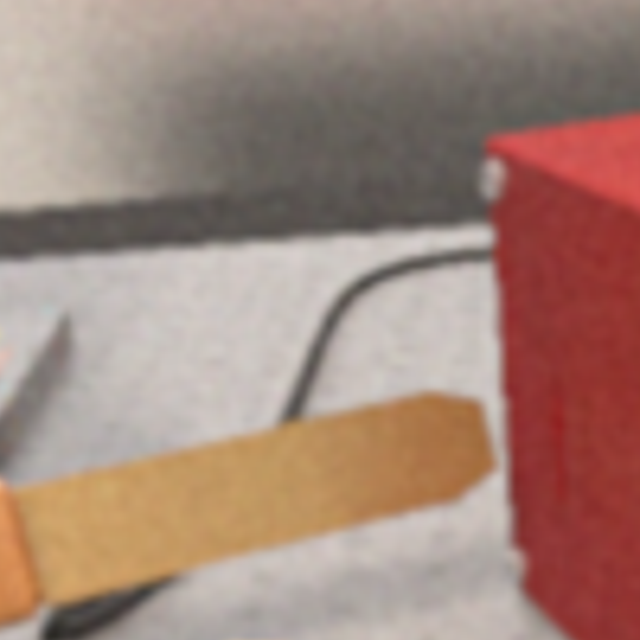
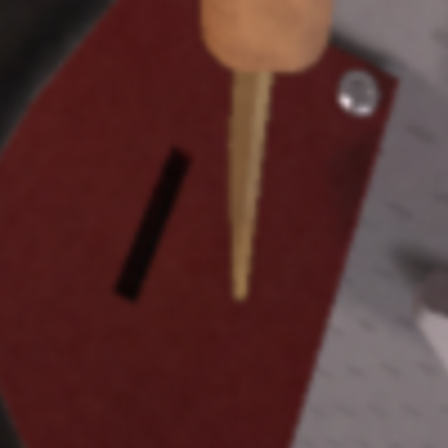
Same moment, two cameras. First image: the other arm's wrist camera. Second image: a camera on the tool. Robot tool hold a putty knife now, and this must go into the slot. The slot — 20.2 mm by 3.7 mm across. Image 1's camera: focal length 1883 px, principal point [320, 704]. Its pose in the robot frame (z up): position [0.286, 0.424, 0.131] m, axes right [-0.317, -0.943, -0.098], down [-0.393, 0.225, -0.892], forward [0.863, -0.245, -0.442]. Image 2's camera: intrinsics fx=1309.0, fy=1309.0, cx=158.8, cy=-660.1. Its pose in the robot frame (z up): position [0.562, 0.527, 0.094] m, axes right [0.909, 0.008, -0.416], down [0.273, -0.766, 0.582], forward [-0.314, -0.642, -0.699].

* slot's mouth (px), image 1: [559, 440]
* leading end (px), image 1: [490, 434]
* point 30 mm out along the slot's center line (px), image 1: [369, 475]
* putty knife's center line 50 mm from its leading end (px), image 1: [186, 509]
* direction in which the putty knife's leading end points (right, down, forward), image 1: [0.93, -0.26, 0.25]
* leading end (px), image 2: [234, 239]
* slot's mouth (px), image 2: [154, 221]
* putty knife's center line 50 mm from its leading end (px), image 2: [250, 77]
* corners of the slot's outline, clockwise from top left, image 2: [171, 143], [194, 155], [135, 305], [111, 291]
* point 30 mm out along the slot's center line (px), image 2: [169, 150]
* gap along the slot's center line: 7.0 mm
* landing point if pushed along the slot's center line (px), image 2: [229, 254]
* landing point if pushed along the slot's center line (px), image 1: [533, 426]

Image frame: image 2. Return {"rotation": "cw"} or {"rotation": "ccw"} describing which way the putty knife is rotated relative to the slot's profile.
{"rotation": "ccw"}

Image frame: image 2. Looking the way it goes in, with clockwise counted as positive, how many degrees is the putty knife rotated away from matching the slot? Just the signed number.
-25

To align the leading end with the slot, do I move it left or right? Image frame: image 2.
left

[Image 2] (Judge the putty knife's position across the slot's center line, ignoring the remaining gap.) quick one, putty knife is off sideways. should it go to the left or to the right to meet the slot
to the left

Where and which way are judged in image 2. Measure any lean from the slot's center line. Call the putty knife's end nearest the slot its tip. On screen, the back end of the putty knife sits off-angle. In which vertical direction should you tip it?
Down

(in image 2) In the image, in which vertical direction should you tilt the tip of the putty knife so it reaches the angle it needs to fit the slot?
Up

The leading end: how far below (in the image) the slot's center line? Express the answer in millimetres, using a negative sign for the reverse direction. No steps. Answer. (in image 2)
3.8

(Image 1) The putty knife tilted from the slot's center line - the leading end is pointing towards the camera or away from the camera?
away

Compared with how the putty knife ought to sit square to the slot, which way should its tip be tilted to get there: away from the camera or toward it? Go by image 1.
Toward it

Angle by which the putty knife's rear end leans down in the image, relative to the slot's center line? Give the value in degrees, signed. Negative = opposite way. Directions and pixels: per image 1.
3

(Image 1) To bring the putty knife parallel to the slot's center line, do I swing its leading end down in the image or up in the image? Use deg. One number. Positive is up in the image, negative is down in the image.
-3
